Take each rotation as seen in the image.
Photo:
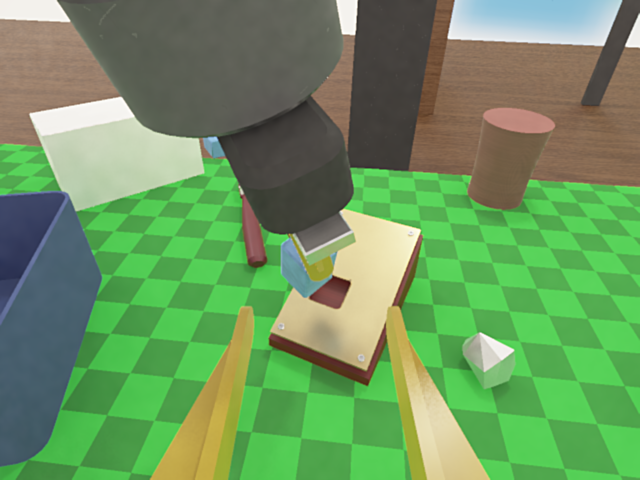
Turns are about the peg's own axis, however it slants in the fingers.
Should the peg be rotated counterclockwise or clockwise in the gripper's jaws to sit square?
Clockwise
